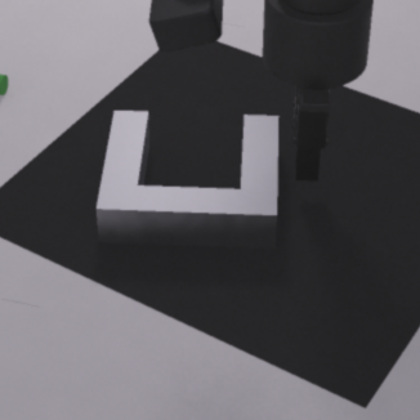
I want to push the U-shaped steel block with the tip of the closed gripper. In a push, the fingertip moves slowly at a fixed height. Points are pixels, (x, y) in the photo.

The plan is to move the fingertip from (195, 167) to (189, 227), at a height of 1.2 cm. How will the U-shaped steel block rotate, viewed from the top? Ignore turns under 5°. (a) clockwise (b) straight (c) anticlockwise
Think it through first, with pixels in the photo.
In the photo, it goes mostly down.
The center of mass is at (190, 186).
The push's line passes through the center of mass.
Pushing down, through the center of mass, slides it with almost no turn.
Answer: b
